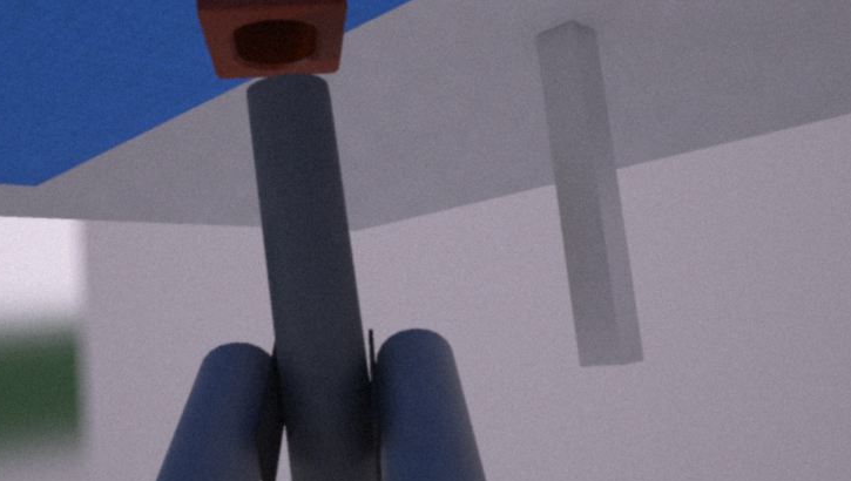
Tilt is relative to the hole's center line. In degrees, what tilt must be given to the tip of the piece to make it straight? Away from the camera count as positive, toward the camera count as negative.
-3°

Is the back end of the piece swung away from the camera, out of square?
No

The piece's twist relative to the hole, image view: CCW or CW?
CCW

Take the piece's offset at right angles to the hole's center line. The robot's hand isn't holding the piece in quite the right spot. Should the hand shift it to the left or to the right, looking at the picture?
It should shift it to the left.

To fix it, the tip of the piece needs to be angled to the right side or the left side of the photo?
It needs to be angled to the right side.

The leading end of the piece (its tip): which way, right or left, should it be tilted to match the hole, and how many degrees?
Right, 2°

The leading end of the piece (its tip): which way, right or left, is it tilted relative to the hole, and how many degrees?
Left, 2°
